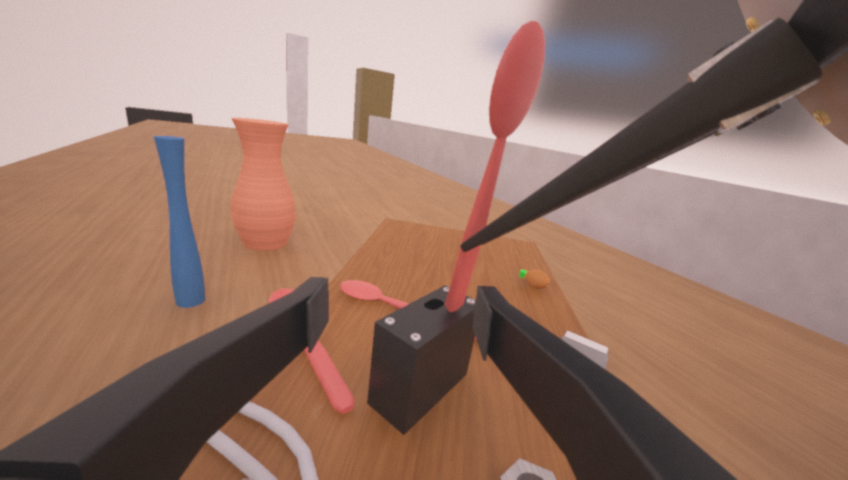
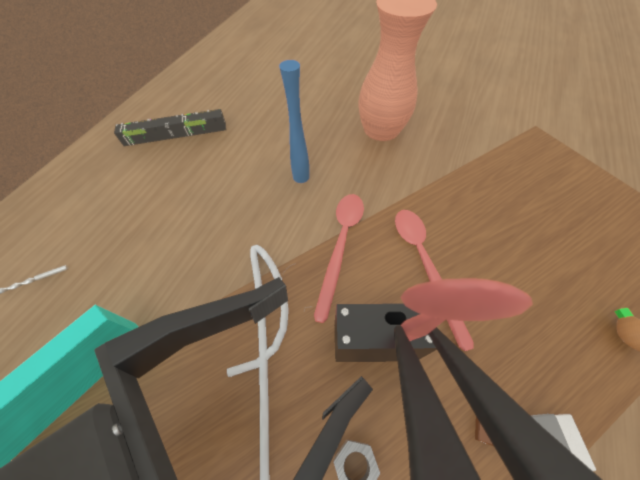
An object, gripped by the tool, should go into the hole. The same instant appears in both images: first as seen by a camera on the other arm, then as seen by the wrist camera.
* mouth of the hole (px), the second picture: (395, 318)
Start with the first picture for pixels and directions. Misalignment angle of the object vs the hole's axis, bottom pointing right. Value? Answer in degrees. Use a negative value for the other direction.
-3.6
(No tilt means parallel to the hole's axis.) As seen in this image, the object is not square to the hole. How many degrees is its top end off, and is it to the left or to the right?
3.6 degrees, to the right
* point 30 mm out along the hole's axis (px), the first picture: (441, 257)
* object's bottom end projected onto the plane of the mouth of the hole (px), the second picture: (403, 334)
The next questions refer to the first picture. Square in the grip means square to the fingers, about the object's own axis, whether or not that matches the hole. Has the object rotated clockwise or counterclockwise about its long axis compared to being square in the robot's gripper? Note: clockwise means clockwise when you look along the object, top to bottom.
clockwise
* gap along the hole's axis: 0.7 mm
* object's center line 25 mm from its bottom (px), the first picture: (462, 274)
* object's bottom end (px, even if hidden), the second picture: (404, 334)
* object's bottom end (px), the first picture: (452, 308)
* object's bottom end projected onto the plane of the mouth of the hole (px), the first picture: (452, 309)
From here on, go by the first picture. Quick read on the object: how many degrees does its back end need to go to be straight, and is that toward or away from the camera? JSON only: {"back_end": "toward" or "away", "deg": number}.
{"back_end": "away", "deg": 11.2}
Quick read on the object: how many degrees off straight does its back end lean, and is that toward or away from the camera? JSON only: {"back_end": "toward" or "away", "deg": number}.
{"back_end": "toward", "deg": 11.2}
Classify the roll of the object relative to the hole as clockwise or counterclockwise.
clockwise
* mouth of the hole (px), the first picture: (434, 304)
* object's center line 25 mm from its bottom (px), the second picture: (409, 331)
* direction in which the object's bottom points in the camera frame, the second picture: [0.15, 0.37, 0.92]
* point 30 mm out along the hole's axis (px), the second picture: (406, 303)
